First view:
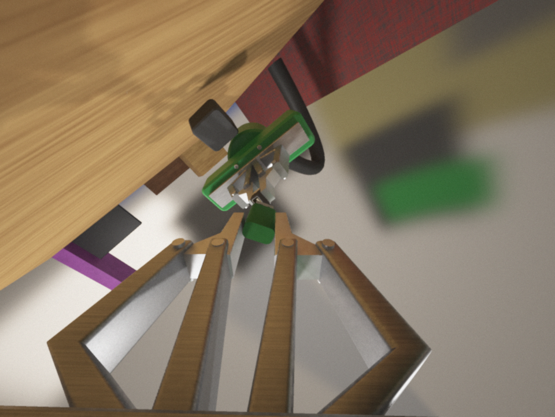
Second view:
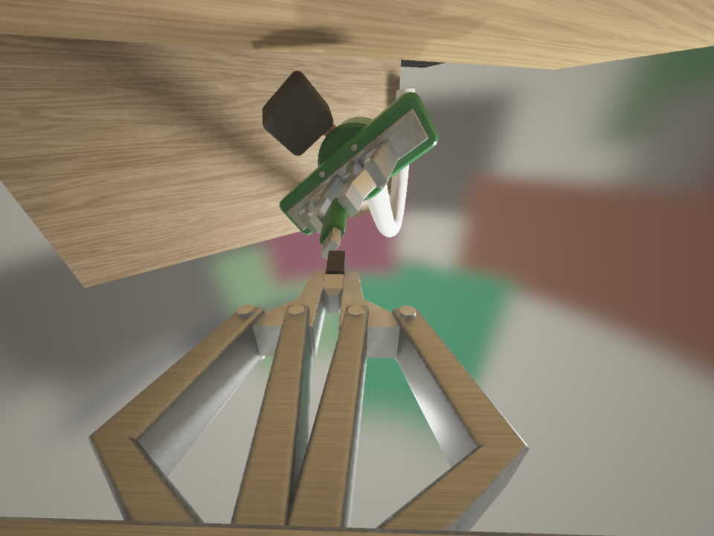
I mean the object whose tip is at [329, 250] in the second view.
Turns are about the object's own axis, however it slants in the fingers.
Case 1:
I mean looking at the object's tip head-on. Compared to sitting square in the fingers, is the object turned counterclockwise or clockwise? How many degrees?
20° counterclockwise
